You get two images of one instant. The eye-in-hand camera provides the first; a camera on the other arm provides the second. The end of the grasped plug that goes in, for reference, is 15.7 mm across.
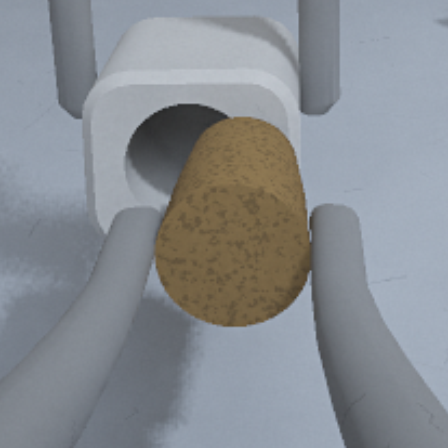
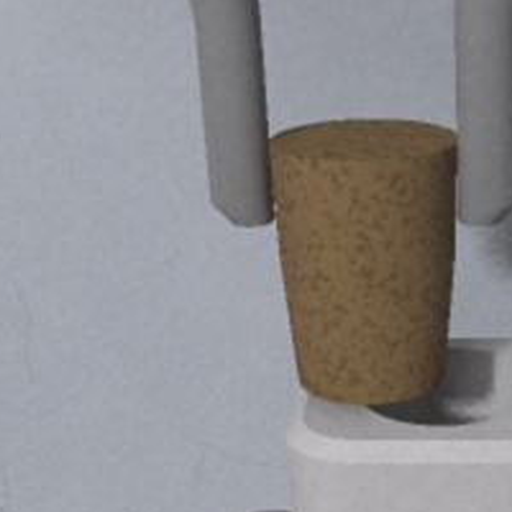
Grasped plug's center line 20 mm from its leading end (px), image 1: [234, 245]
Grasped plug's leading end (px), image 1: [243, 167]
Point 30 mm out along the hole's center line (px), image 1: [161, 280]

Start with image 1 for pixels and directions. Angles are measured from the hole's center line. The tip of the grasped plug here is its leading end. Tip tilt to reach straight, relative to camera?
2° away from the camera.
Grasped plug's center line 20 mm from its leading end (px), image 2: [365, 165]
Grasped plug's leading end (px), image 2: [372, 374]

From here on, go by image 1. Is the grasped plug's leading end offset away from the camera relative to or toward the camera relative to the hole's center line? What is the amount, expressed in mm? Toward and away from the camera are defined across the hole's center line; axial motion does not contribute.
Toward, 1.6 mm
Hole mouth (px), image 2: [446, 384]
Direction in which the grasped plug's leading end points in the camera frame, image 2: [0.00, 0.96, 0.28]
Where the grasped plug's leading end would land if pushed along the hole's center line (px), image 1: [244, 163]
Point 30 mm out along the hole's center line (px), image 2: [439, 68]
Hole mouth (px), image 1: [190, 166]
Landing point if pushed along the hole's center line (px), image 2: [372, 385]

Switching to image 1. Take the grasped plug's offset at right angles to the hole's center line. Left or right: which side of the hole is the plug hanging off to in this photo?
right

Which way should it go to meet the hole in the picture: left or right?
Left

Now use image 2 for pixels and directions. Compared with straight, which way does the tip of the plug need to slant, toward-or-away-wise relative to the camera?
Away from the camera

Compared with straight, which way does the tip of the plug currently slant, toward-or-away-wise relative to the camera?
Toward the camera
